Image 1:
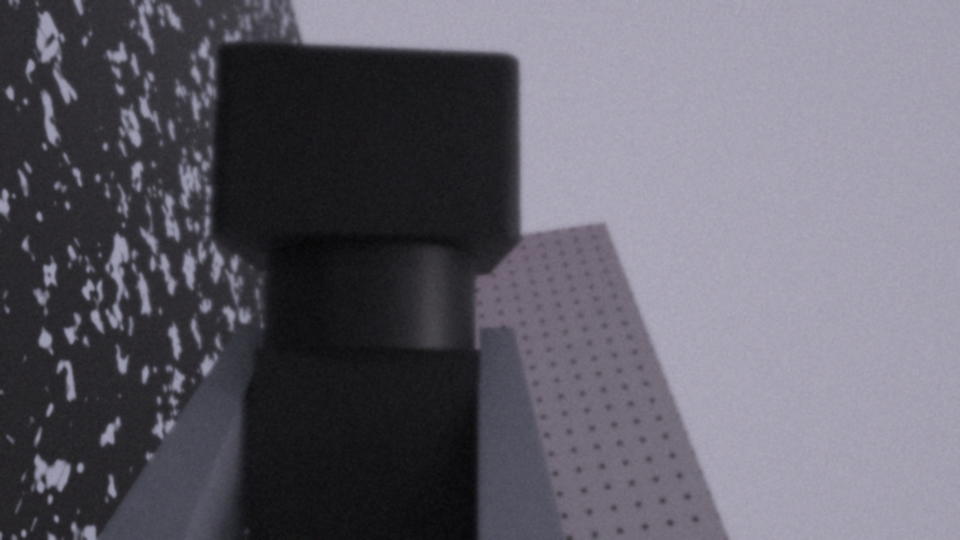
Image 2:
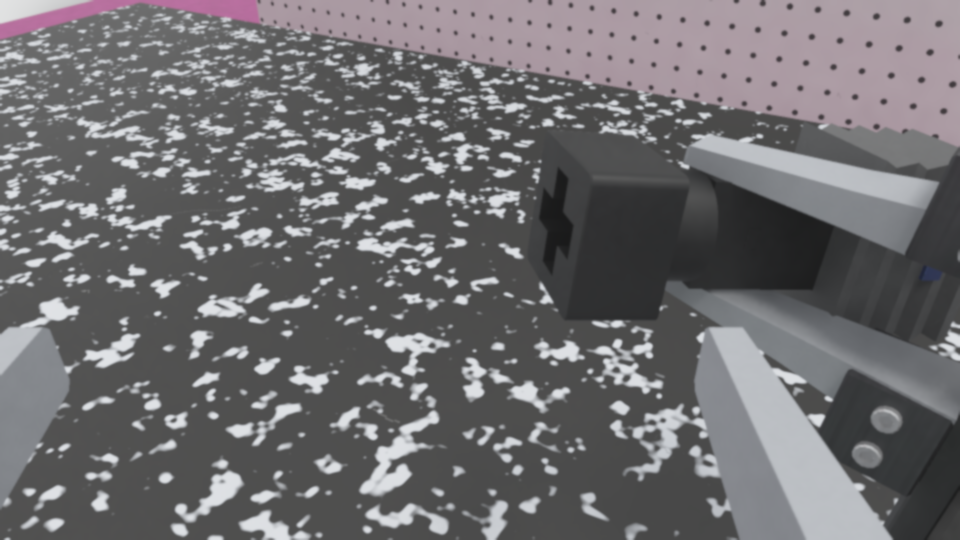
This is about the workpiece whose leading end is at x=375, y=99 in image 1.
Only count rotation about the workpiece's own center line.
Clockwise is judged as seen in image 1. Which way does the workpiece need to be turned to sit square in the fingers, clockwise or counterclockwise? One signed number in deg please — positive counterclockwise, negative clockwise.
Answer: 6
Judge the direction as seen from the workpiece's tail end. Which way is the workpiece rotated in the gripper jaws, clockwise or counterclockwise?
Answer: clockwise
